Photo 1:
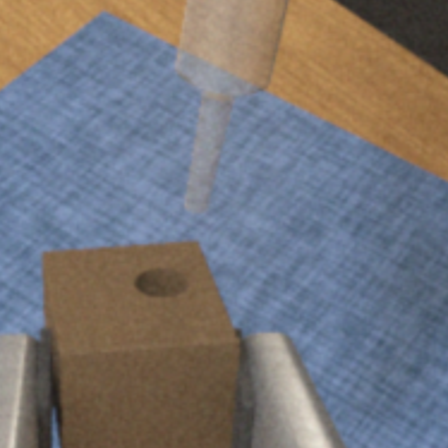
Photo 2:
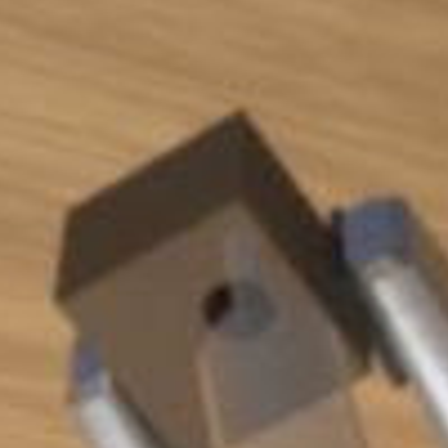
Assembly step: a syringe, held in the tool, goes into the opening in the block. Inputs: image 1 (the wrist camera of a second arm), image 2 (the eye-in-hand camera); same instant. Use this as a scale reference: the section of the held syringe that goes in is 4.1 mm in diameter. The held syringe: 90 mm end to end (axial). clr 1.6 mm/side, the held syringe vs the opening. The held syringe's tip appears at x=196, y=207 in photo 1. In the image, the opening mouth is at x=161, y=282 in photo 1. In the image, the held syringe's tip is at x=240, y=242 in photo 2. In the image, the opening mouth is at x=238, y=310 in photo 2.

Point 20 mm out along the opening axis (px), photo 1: x=165, y=148
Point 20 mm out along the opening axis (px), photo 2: x=236, y=426
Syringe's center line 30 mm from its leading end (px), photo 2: x=285, y=421
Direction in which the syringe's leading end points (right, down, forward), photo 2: [-0.11, -0.57, 0.82]
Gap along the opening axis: 6.0 mm
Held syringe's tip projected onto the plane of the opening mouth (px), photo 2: x=240, y=211
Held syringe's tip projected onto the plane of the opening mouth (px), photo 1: x=194, y=243
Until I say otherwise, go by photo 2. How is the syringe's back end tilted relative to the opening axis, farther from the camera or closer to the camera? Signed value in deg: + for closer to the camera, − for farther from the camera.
1
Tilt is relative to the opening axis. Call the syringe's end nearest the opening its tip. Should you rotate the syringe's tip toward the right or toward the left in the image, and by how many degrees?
Toward the right, 8°
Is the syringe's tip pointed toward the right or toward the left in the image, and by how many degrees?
Toward the left, 8°
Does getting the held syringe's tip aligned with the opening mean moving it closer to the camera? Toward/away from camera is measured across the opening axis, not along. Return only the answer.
No
